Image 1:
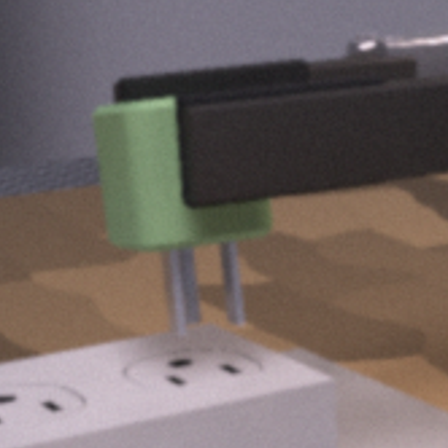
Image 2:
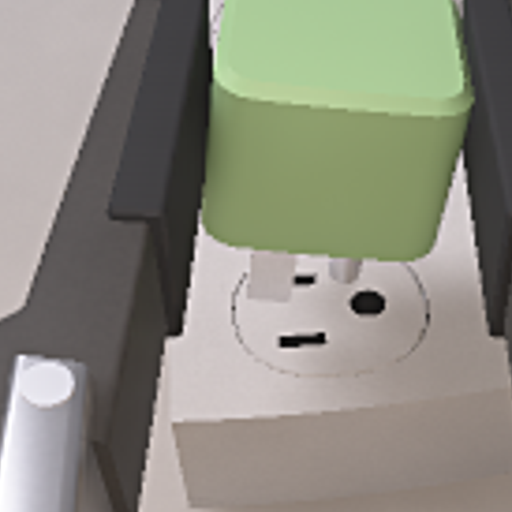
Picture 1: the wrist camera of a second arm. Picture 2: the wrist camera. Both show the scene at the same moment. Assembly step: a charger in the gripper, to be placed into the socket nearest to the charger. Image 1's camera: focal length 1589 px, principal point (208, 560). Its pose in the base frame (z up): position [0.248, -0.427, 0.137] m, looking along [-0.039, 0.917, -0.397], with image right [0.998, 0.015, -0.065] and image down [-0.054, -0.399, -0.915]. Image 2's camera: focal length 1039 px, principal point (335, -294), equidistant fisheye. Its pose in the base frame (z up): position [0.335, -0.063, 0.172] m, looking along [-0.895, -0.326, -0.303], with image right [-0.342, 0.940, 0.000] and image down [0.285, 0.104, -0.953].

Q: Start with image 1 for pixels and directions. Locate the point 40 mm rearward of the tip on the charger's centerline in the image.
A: (177, 130)
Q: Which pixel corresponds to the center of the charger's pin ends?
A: (199, 326)
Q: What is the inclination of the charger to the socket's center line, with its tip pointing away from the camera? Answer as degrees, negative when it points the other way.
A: -7
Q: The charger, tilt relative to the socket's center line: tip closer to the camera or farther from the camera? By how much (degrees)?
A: Closer, 7°
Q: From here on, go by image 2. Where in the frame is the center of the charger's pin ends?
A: (304, 270)
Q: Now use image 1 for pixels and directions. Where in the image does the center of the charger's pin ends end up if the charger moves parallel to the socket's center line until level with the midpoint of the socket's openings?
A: (202, 373)
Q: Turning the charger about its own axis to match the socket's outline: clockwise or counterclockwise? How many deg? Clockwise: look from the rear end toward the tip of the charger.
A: Counterclockwise, 7°
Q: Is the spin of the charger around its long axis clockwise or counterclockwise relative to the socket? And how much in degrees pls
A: Clockwise, 7°
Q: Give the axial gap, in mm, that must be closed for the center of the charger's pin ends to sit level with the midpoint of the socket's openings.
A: 10.2 mm
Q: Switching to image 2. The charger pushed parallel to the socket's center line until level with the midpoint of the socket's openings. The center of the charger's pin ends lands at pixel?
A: (305, 312)
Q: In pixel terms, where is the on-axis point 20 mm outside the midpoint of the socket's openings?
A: (330, 222)
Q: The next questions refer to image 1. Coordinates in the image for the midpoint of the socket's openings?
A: (192, 369)
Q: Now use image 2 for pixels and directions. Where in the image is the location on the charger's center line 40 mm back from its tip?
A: (339, 67)
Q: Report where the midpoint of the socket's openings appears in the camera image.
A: (330, 307)
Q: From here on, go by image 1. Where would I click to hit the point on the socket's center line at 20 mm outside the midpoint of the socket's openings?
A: (185, 277)
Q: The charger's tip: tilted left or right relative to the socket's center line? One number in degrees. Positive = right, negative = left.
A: 3
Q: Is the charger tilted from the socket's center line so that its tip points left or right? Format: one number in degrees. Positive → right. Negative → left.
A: 3
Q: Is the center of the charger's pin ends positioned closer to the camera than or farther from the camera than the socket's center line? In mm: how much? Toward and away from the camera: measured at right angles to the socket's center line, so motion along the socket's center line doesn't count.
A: Closer, 3.4 mm
